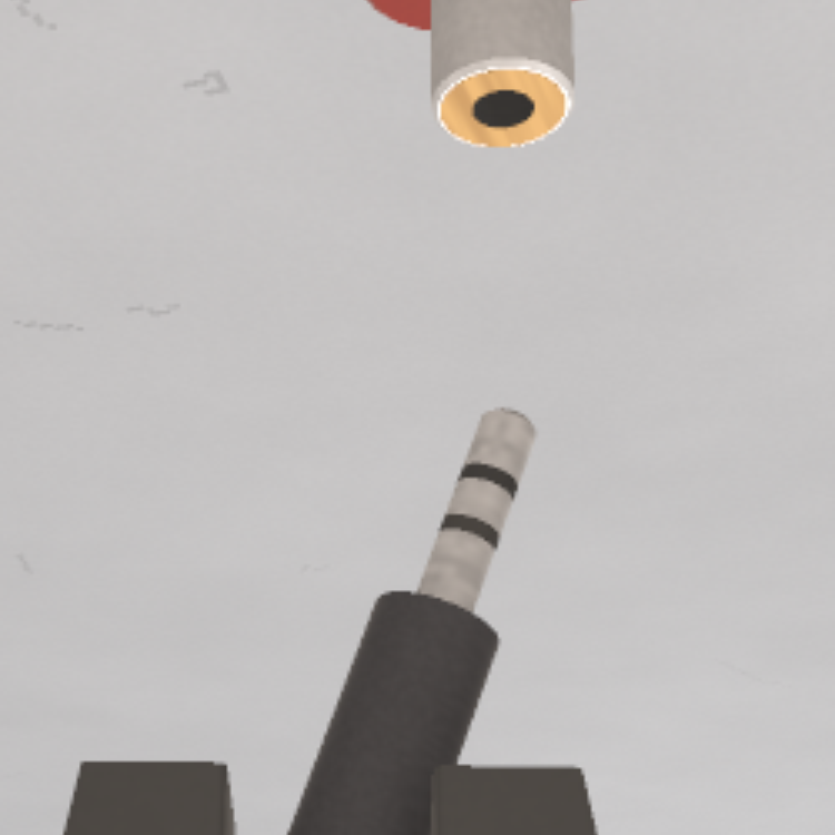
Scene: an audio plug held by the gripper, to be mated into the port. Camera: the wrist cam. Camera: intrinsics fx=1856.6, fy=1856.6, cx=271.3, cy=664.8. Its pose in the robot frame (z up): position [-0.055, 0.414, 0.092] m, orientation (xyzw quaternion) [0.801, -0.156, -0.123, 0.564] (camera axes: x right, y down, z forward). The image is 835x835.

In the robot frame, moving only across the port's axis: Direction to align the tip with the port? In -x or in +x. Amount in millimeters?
-x, 0.2 mm
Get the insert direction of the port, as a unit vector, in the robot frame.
[0.00, 0.00, -1.00]
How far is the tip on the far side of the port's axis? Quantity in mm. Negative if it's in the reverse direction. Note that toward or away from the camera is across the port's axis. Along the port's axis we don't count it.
-0.5
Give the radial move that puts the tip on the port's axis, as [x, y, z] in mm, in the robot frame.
[-0.2, -0.5, 0.0]
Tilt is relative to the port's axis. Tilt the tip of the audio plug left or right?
Left
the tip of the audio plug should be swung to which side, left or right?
left
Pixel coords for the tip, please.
(511, 419)
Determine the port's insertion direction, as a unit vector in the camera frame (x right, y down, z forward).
[0.02, -0.94, 0.33]
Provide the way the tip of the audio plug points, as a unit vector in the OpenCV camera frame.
[0.35, -0.89, 0.31]
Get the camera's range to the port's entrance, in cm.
12.6 cm
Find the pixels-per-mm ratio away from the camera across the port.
9.5
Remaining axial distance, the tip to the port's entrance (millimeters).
22.6 mm
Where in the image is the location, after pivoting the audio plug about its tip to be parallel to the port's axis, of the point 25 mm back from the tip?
(521, 821)
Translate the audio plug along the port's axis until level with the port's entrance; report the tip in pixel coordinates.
(503, 103)
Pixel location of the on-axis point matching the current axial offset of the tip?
(510, 423)
